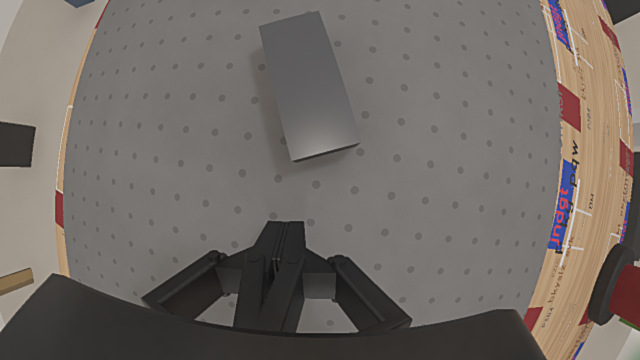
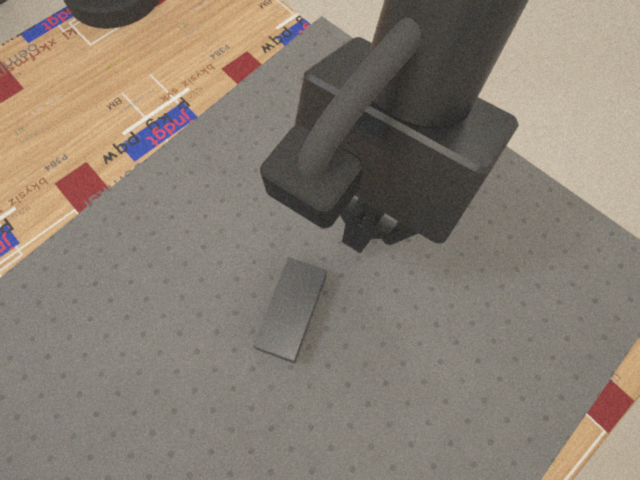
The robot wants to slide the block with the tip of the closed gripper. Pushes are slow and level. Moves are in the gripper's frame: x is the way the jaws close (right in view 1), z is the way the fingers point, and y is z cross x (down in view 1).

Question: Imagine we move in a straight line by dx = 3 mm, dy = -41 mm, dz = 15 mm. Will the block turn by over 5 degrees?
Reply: No.

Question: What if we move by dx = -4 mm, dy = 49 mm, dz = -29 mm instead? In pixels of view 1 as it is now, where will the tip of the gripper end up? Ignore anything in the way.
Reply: (281, 346)
